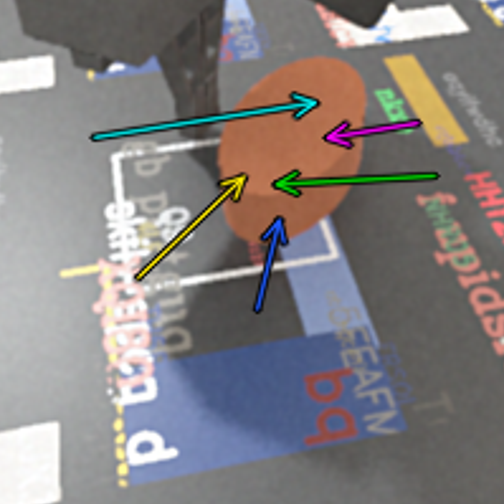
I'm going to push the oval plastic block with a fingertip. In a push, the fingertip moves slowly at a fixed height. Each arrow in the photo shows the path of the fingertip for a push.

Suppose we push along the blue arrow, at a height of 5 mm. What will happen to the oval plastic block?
It slides along with almost no turn.
